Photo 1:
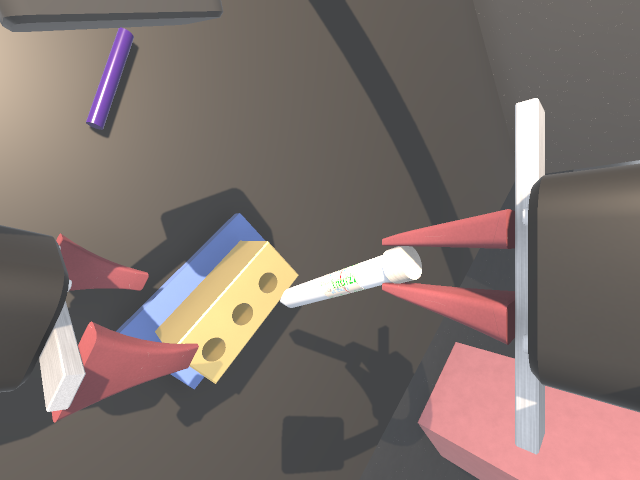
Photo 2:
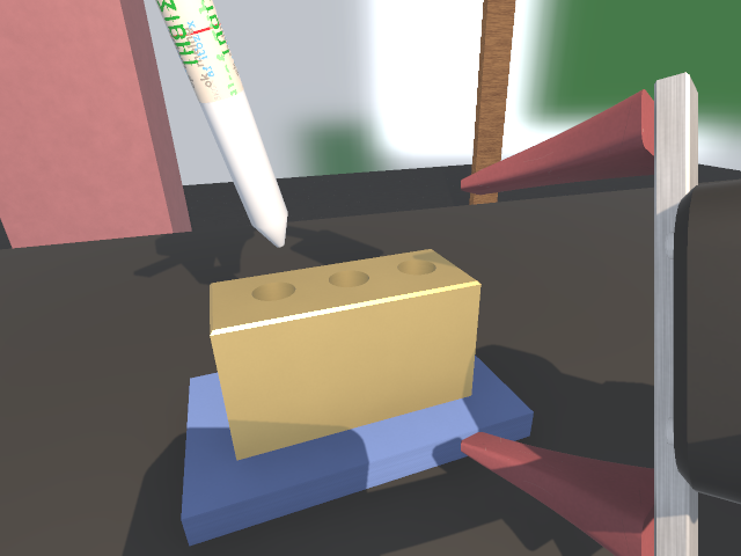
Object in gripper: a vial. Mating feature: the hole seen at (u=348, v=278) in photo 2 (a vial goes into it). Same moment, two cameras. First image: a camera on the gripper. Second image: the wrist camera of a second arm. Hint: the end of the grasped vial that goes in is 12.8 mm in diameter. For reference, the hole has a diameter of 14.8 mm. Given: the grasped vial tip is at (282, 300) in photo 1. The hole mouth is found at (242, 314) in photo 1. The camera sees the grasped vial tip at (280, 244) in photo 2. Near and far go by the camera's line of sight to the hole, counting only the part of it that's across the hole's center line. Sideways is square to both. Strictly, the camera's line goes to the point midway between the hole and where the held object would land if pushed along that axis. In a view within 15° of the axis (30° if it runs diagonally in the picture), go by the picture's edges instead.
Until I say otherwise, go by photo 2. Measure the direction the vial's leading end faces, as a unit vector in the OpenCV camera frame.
[0.18, 0.75, 0.63]

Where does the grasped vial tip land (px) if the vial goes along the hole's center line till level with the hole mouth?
(284, 277)

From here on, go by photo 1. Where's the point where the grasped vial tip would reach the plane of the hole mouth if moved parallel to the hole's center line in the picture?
(272, 297)

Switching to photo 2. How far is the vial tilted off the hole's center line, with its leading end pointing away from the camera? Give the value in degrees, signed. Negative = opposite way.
14.5

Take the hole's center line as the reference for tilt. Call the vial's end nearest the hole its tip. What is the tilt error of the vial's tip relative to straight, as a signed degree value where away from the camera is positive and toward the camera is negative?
+14.5°

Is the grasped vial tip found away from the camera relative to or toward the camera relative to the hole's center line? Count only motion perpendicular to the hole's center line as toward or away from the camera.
away

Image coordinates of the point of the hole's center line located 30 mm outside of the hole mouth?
(344, 196)

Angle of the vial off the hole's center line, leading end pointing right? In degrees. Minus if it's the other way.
11.1

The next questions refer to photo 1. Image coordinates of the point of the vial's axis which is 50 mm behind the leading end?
(327, 286)

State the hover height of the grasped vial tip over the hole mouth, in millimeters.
13 mm

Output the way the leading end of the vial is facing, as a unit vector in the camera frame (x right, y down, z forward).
[-0.60, 0.31, 0.74]

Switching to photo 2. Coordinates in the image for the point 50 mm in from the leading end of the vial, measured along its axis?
(224, 102)

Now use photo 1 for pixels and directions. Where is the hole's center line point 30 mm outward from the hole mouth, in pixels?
(263, 324)

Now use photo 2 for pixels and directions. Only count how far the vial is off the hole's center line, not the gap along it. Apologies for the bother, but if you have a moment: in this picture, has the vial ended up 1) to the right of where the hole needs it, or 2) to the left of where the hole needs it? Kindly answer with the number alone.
2

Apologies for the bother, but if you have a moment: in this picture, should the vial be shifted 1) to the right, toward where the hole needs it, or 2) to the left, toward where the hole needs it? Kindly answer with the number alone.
1

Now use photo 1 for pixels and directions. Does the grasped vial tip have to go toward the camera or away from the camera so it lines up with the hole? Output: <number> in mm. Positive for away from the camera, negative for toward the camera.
-17

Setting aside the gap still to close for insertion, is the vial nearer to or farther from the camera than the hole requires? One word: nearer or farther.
farther
